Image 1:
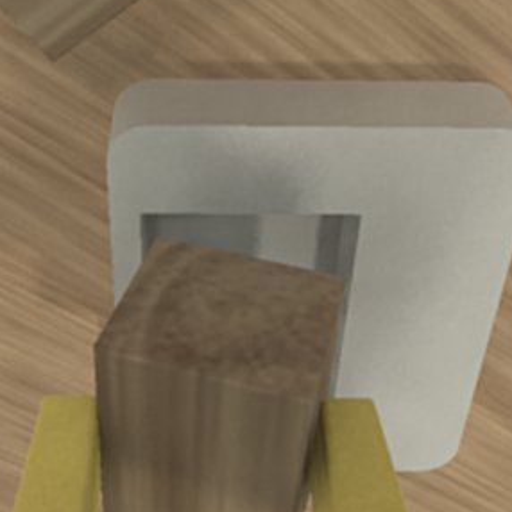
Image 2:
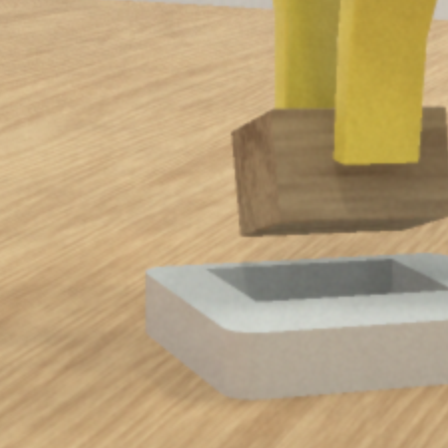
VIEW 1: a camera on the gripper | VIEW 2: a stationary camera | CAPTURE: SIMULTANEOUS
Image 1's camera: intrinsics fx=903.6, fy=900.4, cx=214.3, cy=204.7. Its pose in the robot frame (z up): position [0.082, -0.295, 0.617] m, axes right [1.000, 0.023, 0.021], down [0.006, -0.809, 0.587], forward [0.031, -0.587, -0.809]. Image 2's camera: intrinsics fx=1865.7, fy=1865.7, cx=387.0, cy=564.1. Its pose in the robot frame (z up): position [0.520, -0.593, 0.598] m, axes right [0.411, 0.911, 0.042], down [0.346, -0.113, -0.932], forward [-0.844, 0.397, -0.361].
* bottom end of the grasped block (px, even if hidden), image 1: [242, 358]
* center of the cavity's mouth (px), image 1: [244, 327]
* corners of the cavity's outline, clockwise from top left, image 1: [140, 213], [361, 214], [331, 421], [146, 421]
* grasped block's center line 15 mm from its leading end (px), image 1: [217, 423]
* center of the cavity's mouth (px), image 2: [328, 279]
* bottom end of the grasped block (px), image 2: [346, 226]
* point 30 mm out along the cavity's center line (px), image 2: [332, 159]
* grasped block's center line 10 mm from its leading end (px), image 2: [342, 186]
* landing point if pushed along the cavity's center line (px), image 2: [344, 277]
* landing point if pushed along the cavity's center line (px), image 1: [239, 307]
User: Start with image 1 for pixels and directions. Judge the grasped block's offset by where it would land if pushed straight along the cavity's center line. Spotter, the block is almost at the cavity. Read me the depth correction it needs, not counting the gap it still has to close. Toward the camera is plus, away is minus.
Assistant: -5 mm
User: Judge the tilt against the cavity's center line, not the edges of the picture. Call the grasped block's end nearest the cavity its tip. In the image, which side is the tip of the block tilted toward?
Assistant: Right
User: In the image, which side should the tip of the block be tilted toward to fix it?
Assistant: Left
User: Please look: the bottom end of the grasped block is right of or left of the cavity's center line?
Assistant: left
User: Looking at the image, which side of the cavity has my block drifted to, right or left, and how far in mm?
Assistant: Left, 1 mm
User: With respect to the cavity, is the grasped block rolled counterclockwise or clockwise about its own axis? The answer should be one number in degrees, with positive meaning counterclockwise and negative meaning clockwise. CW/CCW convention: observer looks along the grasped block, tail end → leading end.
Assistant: -1
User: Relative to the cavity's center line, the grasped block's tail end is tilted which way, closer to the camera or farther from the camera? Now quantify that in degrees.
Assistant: 2° closer
